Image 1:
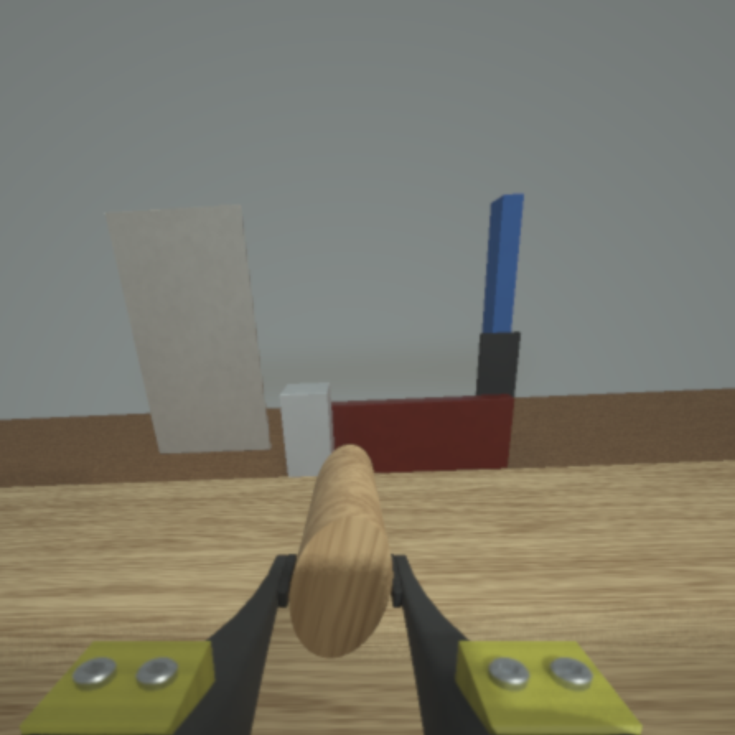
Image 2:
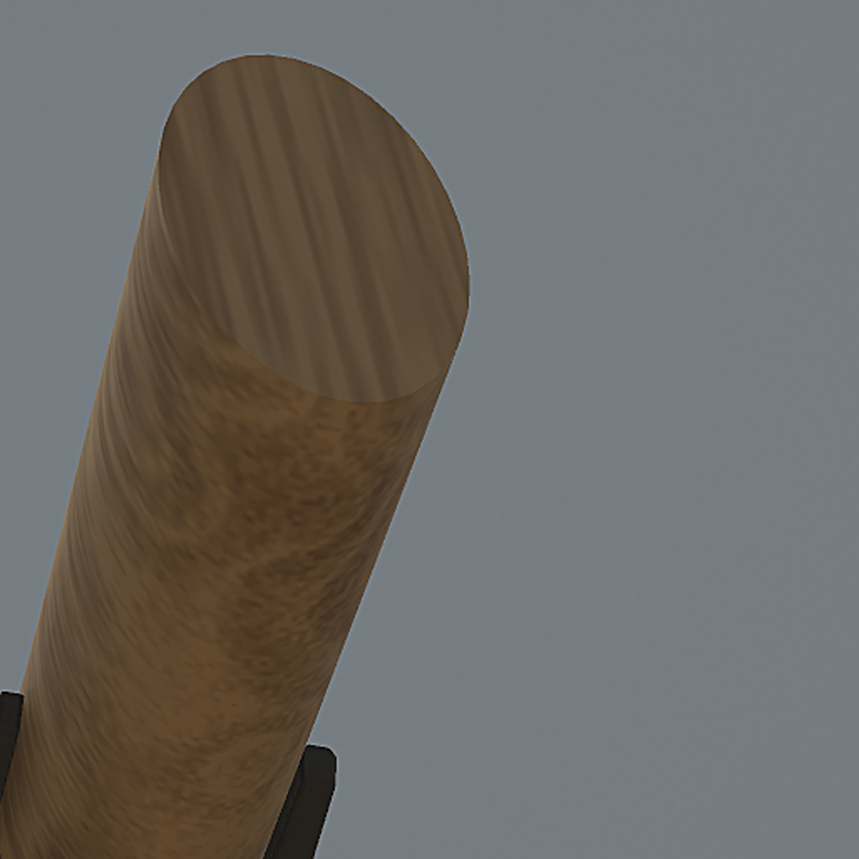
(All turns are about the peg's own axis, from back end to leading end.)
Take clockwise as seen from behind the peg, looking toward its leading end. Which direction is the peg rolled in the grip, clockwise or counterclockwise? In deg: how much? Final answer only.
Clockwise, 13 degrees
